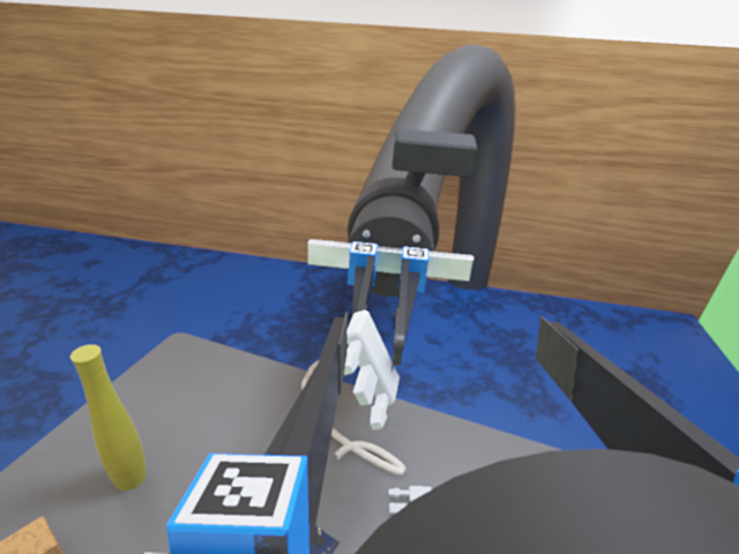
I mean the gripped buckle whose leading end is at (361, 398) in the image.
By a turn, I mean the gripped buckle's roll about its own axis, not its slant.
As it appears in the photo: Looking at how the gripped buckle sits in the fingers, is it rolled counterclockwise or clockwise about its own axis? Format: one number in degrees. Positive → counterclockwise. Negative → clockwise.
28
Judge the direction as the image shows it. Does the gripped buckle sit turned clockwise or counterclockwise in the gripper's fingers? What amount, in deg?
counterclockwise, 28 degrees
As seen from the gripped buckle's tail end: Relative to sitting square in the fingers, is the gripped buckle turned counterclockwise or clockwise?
clockwise
